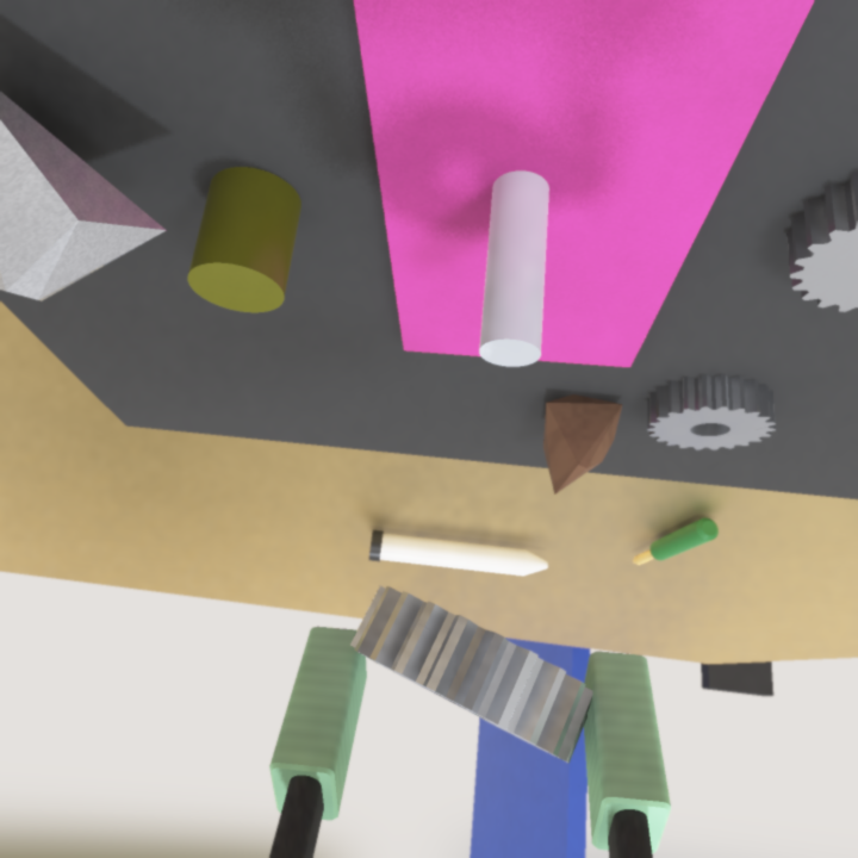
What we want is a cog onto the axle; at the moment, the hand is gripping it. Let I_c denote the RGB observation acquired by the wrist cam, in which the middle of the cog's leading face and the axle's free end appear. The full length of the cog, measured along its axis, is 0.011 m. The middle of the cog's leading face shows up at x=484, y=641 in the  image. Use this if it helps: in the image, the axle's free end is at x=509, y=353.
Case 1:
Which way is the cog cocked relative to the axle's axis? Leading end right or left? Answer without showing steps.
Right
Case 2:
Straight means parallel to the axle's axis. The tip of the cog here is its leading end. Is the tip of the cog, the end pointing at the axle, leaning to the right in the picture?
Yes
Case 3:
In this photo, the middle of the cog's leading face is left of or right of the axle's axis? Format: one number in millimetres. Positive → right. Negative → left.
-1.1
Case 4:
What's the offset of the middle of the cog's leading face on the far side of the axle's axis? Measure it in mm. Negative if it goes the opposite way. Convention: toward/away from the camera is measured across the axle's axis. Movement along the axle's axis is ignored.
4.2
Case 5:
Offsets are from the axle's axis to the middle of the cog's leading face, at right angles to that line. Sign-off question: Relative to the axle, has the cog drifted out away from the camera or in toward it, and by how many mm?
Out away from the camera, 4.2 mm
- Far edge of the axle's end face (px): x=508, y=366
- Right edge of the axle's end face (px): x=540, y=355
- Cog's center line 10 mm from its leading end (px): x=458, y=698
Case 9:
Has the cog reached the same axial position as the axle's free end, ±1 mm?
No
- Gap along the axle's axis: 51.1 mm
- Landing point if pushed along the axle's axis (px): x=503, y=362
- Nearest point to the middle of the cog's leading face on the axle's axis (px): x=490, y=639
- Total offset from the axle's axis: 4.4 mm
